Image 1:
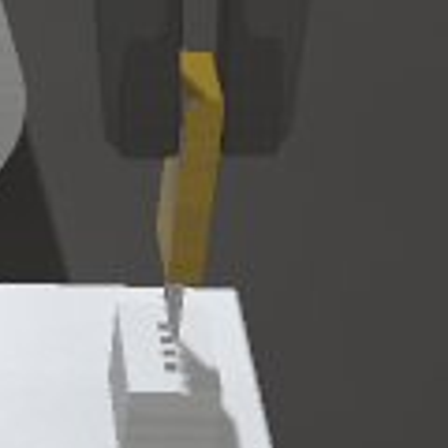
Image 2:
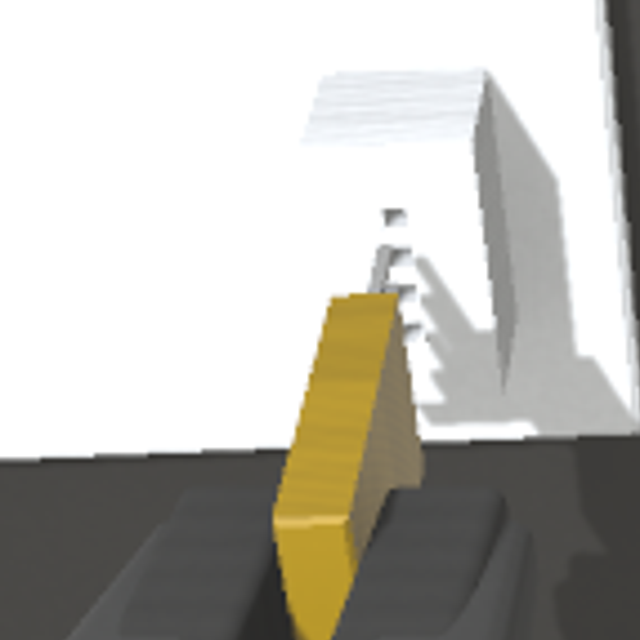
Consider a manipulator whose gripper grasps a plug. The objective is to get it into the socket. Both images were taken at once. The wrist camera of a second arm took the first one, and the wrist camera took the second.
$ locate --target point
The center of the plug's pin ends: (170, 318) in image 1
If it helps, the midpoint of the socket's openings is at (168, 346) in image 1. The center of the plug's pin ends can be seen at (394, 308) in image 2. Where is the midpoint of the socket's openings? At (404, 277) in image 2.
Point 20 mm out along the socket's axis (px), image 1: (187, 179)
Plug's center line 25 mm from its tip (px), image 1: (197, 105)
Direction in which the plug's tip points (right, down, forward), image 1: [-0.14, 0.90, 0.41]
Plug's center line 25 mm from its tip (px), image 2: (336, 572)
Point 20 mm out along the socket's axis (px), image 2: (357, 475)
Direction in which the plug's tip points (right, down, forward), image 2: [-0.08, -0.54, 0.84]
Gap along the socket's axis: 3.4 mm
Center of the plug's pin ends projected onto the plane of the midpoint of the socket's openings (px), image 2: (401, 277)
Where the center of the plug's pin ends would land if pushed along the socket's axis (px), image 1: (167, 346)
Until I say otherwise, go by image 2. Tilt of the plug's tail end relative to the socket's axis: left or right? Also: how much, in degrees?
0°
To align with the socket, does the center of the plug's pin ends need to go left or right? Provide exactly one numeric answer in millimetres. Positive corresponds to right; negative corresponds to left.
0.1
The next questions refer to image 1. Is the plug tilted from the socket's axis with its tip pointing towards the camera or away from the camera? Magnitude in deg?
0°
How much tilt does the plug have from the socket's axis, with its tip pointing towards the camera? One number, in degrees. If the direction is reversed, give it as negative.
0
